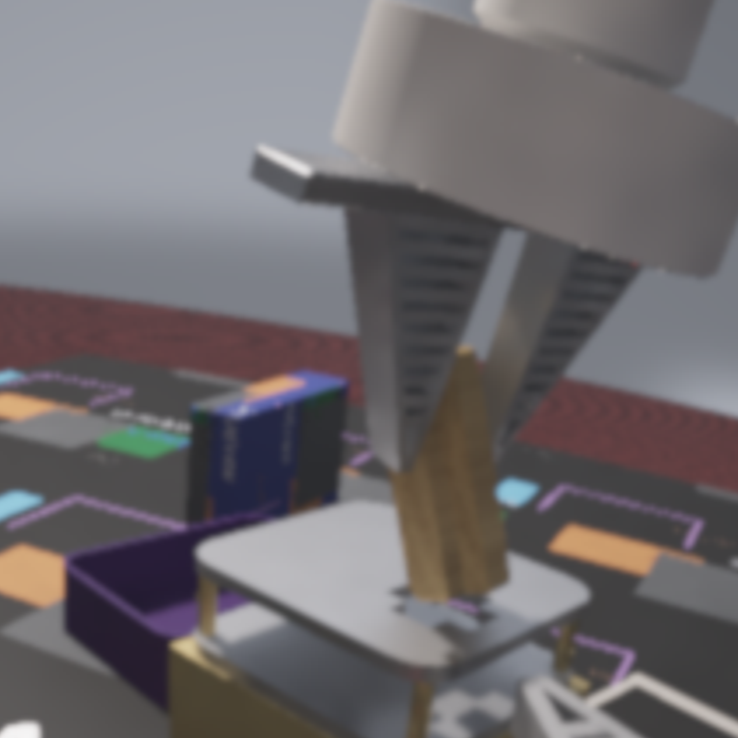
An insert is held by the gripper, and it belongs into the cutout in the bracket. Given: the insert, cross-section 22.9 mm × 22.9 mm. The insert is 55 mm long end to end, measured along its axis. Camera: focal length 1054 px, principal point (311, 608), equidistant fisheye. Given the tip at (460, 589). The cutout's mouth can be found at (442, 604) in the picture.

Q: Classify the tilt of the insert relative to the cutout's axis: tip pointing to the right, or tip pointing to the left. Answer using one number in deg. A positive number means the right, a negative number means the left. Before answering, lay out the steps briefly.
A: Tip at (460, 589)
30 mm back along its center line: (440, 462)
If it were straight, that would be at (477, 467)
The difference has a component of 38.2 px to the left
At about 4.44 px/mm, that's 38.2 / 4.44 = 8.6 mm
Its top leans asin(8.6 / 30) = 17° that way, so its tip points to the right
Answer: +17
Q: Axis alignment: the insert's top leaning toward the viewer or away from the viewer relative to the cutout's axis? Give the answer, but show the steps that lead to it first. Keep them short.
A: If it were straight, the insert would be seen about 67° from end-on
It's seen about 77° from end-on
Its top leans 77 - 67 = 10° away from the viewer, so its tip points toward the viewer
Answer: Away
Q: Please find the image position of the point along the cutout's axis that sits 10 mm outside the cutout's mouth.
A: (448, 565)
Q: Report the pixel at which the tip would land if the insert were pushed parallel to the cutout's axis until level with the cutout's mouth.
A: (456, 610)
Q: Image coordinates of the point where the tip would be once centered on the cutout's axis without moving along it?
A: (445, 583)
